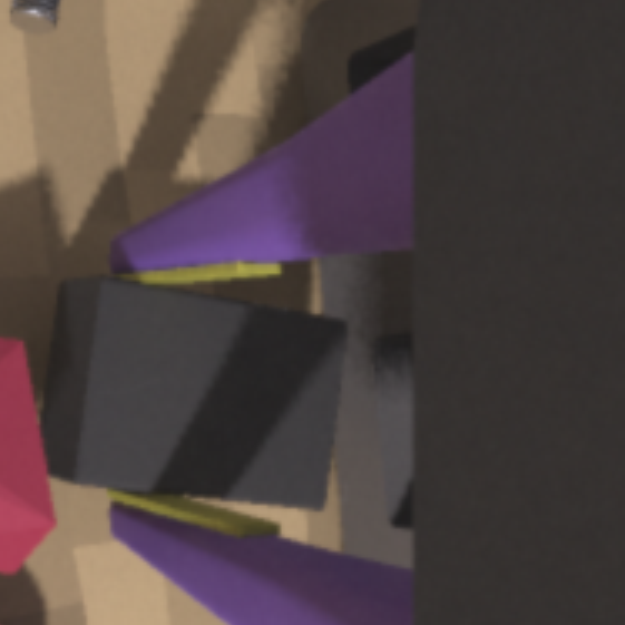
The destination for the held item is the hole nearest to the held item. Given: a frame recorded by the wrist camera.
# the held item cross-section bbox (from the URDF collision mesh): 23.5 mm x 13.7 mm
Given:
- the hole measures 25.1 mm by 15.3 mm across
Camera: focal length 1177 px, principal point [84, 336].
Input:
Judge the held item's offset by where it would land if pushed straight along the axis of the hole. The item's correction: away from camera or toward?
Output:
Toward the camera.
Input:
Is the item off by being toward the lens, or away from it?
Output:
Away from the lens, 7 mm.
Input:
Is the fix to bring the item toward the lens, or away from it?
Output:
Toward the lens, 7 mm.
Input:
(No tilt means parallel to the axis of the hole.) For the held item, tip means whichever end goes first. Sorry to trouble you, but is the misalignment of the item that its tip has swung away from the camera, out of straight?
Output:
No
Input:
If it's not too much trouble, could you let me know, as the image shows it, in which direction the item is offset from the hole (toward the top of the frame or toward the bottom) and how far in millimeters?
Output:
Toward the top of the frame, 3 mm
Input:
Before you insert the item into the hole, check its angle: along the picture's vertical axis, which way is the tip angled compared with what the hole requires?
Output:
Down
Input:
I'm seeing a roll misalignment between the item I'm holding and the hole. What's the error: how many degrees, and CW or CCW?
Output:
6° CW
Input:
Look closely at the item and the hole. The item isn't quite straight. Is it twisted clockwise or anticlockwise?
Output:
clockwise
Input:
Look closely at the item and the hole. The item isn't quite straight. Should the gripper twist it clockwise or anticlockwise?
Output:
anticlockwise
